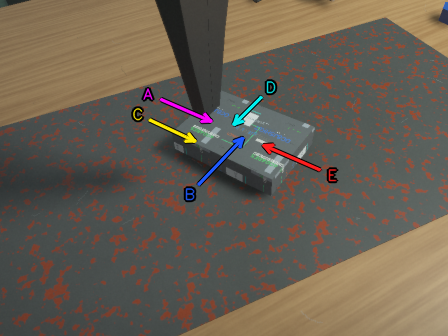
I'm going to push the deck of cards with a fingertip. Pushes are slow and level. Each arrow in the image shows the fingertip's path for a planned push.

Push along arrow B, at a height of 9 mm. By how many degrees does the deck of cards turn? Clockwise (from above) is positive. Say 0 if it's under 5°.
0
